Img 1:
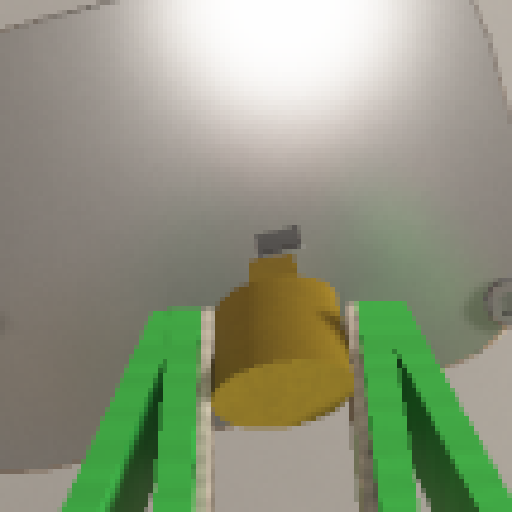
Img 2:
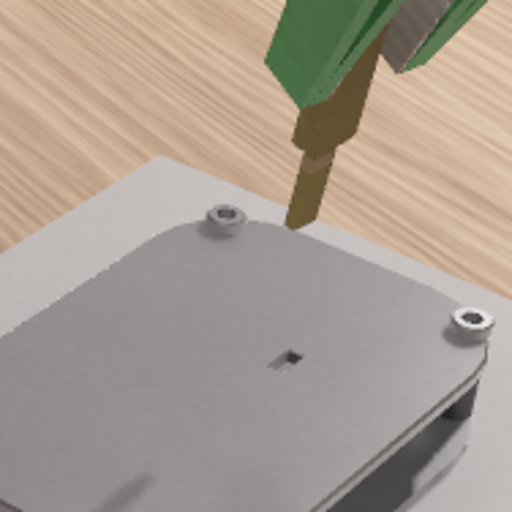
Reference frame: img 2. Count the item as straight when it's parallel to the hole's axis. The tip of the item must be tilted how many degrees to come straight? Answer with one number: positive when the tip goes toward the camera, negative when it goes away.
+3°
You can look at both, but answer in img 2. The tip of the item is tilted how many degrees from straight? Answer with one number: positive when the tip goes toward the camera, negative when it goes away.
-3°
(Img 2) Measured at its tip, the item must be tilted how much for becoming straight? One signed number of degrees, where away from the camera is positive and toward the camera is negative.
-3°
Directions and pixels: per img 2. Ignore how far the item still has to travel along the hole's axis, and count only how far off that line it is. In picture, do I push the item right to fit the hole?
Yes
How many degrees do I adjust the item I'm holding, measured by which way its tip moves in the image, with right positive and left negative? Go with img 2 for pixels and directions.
6°
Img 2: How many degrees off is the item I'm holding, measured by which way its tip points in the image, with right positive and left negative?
-6°
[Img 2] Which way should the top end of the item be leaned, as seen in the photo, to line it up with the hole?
Left
